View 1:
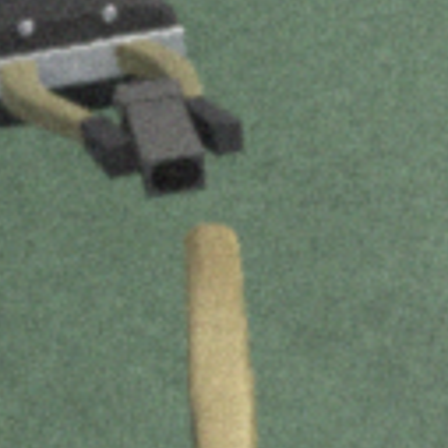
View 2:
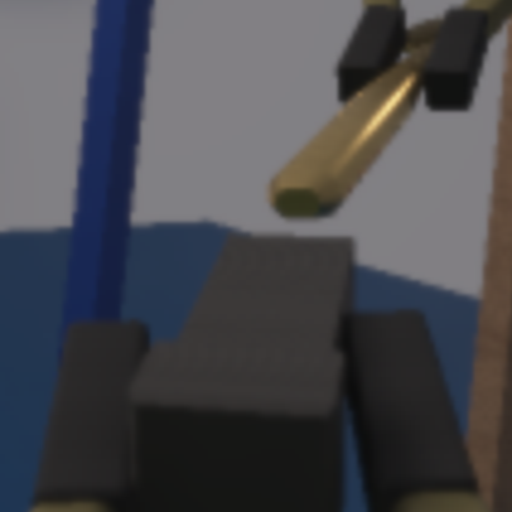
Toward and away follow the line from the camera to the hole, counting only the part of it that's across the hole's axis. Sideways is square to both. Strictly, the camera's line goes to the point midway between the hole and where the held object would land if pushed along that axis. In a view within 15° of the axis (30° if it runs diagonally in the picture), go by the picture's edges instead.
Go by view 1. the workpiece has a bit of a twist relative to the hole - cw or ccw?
cw
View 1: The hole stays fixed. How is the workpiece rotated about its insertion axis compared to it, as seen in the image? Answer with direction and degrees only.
clockwise 9 degrees
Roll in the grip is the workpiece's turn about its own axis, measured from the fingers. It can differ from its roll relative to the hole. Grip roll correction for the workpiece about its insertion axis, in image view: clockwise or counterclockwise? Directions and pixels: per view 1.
counterclockwise
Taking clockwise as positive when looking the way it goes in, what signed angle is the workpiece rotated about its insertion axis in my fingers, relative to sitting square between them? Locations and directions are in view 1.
9°
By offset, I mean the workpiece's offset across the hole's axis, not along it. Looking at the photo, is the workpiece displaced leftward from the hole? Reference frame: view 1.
No
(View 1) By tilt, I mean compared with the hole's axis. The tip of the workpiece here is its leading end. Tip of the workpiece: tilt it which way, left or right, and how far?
9° to the left
